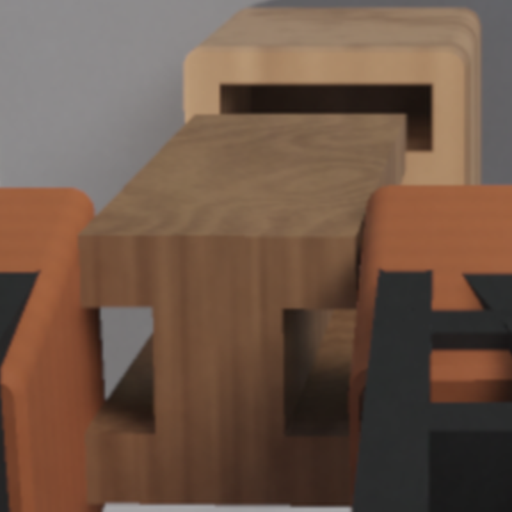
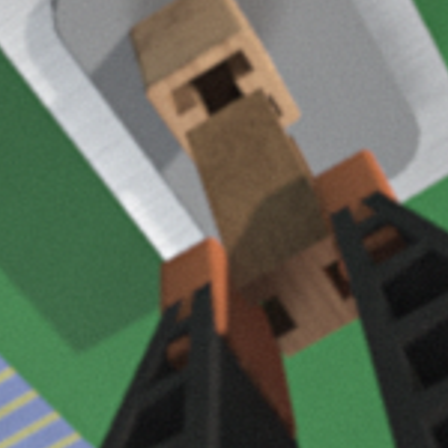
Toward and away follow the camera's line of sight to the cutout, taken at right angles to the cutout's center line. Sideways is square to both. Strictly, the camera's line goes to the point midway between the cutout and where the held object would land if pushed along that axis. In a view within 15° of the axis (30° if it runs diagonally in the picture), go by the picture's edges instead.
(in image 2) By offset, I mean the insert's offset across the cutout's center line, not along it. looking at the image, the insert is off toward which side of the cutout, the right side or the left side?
the right side
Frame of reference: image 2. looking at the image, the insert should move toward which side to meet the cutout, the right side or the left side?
the left side
